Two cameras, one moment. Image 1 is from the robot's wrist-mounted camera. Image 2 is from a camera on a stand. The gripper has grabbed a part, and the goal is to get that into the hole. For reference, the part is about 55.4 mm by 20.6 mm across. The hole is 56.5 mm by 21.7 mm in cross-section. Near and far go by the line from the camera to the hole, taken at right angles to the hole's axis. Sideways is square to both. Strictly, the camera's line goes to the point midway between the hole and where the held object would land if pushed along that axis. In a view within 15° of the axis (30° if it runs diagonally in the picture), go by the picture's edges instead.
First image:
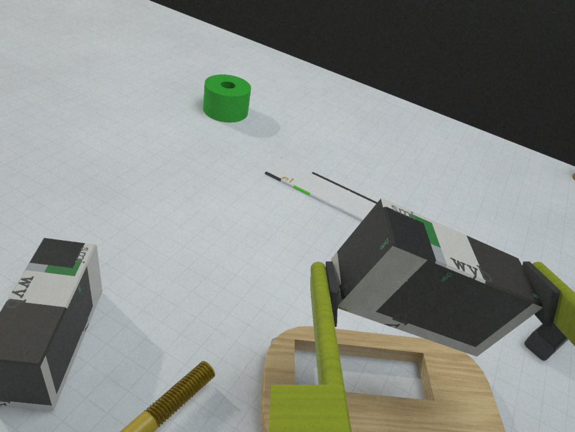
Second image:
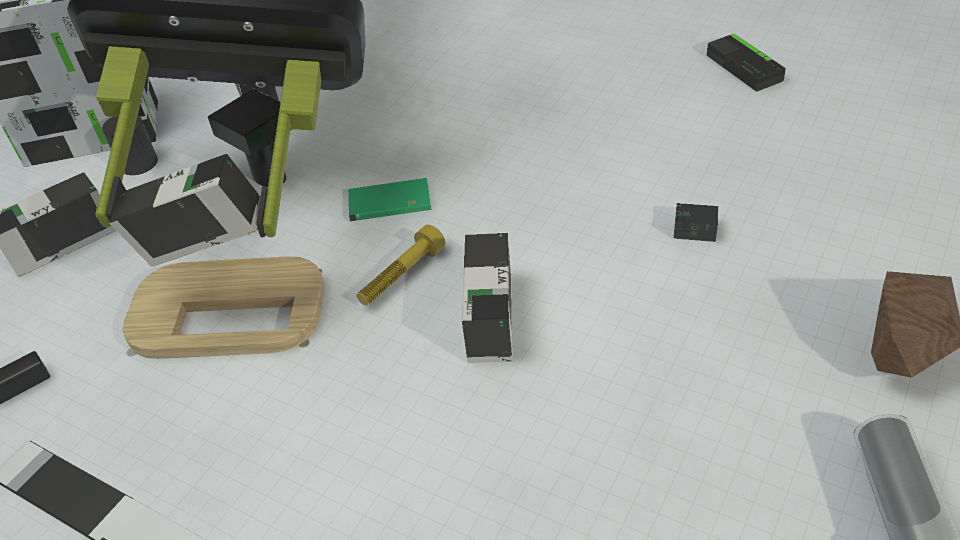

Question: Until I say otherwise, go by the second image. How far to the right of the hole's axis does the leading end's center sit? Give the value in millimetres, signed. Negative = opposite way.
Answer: 3

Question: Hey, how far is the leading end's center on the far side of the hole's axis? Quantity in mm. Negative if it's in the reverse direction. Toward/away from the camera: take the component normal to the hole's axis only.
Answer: 6
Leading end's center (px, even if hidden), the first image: (403, 309)
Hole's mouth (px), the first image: (362, 369)
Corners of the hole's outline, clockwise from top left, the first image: (294, 339), (423, 353), (434, 400), (294, 387)
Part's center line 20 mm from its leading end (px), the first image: (441, 272)
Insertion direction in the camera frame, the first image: [-0.17, 0.75, 0.64]
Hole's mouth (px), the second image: (233, 315)
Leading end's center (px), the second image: (208, 234)
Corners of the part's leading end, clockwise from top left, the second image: (163, 237), (262, 202), (255, 232), (153, 266)
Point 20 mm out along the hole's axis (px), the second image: (222, 286)
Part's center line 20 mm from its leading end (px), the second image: (181, 203)
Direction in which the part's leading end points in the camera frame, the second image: [0.39, 0.65, 0.66]
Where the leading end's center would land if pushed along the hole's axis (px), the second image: (236, 306)
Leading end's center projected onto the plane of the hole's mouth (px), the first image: (364, 383)
